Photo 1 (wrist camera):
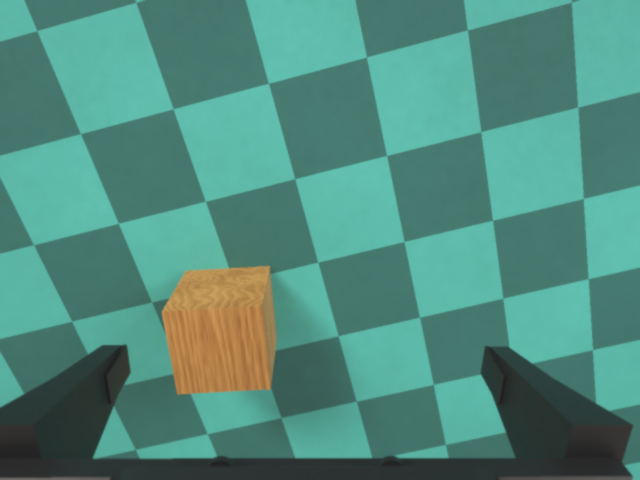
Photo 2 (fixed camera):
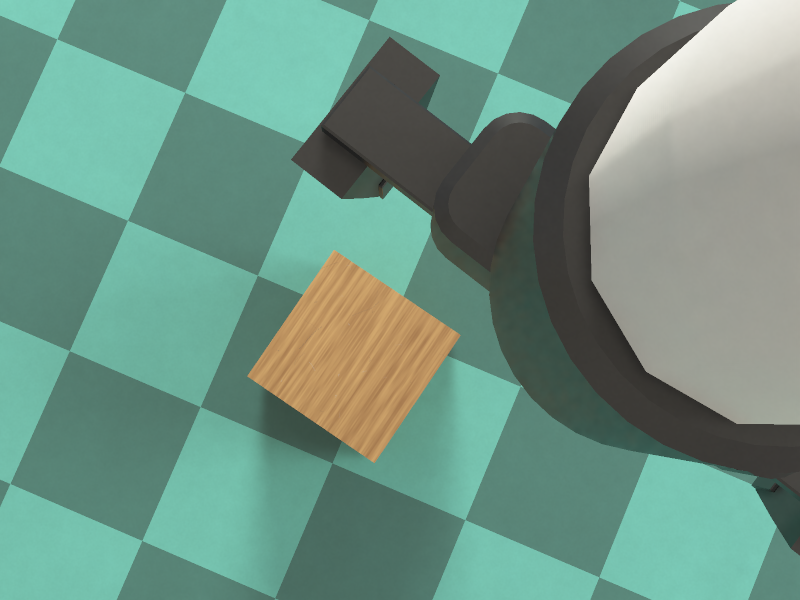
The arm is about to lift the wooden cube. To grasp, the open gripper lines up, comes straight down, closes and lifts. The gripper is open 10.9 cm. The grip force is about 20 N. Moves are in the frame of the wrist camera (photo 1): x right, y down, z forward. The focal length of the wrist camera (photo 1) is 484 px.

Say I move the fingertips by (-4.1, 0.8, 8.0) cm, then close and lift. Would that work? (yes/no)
yes

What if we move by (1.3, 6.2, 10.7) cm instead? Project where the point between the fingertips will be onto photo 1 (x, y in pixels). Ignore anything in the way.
(337, 426)
